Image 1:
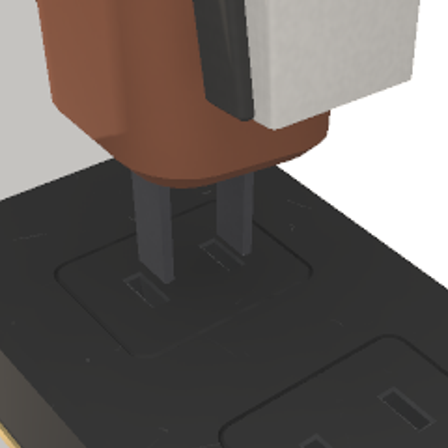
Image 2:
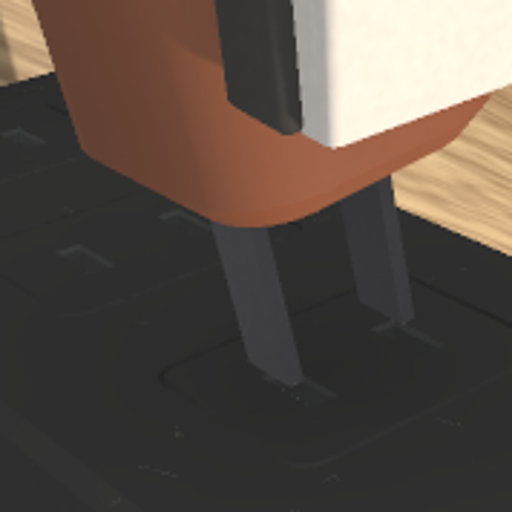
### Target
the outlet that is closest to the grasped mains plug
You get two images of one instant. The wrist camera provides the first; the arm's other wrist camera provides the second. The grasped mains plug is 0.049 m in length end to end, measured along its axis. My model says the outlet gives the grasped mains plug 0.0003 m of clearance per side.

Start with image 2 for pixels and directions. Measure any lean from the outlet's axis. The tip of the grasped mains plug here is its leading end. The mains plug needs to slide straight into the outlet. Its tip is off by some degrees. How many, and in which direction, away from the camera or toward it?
3 degrees, away from the camera.
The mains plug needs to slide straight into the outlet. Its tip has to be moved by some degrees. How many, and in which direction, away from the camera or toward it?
3 degrees, toward the camera.
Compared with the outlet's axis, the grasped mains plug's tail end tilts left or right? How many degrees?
5° left
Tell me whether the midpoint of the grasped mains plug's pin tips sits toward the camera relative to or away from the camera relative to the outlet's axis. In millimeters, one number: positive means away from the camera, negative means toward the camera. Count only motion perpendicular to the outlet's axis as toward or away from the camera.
-0.2
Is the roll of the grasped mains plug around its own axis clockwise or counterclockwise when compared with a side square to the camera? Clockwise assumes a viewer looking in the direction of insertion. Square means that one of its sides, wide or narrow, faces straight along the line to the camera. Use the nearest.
Counterclockwise
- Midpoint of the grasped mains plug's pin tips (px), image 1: (196, 258)
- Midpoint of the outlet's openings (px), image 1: (185, 271)
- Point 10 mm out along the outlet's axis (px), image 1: (176, 209)
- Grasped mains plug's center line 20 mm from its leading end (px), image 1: (192, 114)
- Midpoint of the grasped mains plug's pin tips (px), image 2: (333, 342)
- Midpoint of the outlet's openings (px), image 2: (355, 360)
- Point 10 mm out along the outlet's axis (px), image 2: (343, 254)
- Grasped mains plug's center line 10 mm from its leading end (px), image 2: (310, 238)
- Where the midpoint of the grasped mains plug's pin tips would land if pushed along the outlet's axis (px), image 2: (335, 363)
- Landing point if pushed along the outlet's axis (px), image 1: (197, 270)
